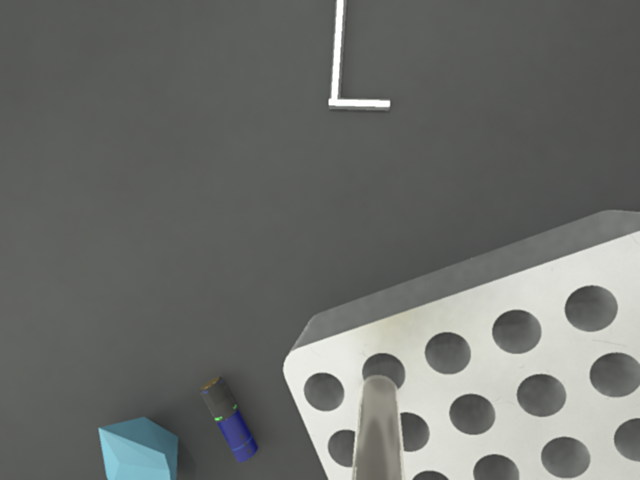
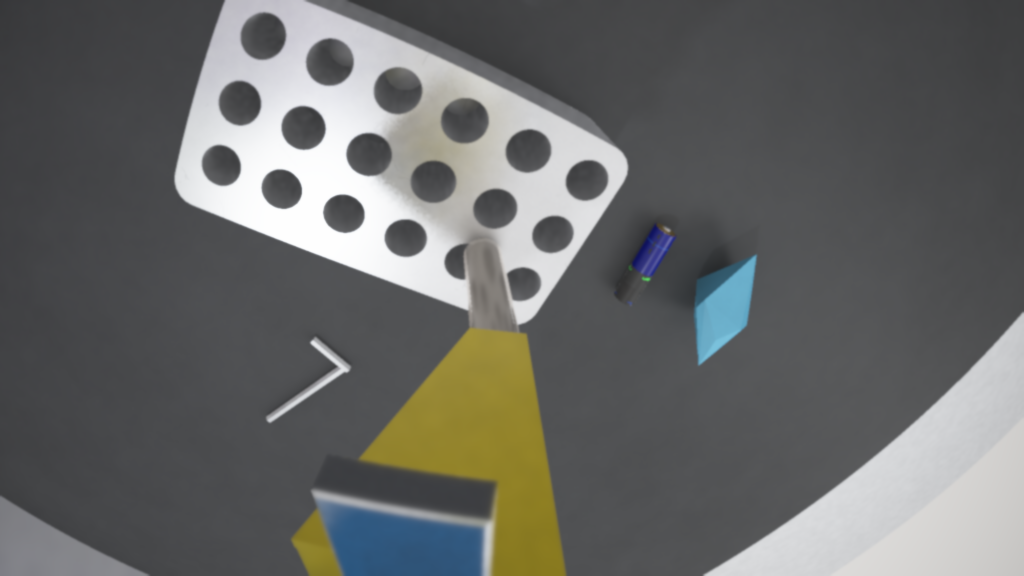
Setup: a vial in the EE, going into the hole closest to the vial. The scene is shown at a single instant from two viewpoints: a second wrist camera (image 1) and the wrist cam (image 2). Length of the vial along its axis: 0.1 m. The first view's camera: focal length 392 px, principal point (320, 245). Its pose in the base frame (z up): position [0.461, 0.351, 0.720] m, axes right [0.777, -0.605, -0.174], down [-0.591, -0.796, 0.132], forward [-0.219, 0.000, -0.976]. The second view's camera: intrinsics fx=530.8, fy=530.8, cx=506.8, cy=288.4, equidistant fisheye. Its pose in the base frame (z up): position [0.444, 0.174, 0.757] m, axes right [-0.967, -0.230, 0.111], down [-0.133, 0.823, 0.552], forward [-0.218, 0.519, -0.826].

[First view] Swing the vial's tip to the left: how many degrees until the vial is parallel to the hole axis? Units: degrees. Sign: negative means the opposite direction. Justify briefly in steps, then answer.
Tip at (378, 391)
50 mm back along its center line: (378, 474)
If it were straight, that would be at (374, 470)
The difference has a component of 4.9 px to the right
At about 3.23 px/mm, that's 4.9 / 3.23 = 1.5 mm
Its back end leans asin(1.5 / 50) = 2° that way, so its tip points to the left
Answer: -2

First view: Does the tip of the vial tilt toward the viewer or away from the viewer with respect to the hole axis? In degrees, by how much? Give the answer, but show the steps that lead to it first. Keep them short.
Tip at (378, 391)
50 mm back along its center line: (378, 474)
If it were straight, that would be at (374, 470)
The difference has a component of 3.4 px away from the viewer
At about 2.89 px/mm, that's 3.4 / 2.89 = 1.2 mm
Its back end leans asin(1.2 / 50) = 1° that way, so its tip points toward the viewer
Answer: toward, 1°

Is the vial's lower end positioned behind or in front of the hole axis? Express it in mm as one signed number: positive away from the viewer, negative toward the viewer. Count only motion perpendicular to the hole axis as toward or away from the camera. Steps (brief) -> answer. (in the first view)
The first view: tip at (378, 391), hole at (383, 373)
The second view: tip at (482, 254), hole at (465, 262)
Let g be the gap along the axis, d the offset away from the first view's camera, and s the offset to the right in the first view
s ≈ -1.7 mm
In the first view it looks 7.8 mm out along the axis: 0.43 g + 0.9 d + 0.01 s = 7.8
In the second view it looks -2.8 mm out along the axis: 0.51 g - 0.5 d - 0.7 s = -2.8
Solving: g = 0.5 mm, d = 8.5 mm
Answer: 8.5
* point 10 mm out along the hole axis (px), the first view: (383, 384)
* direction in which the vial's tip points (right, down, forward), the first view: [0.14, -0.16, 0.98]
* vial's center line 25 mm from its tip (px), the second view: (487, 283)
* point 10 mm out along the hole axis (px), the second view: (466, 274)
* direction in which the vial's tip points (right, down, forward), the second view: [-0.11, -0.52, 0.85]
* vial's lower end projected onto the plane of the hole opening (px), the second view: (482, 253)
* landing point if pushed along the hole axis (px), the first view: (378, 391)
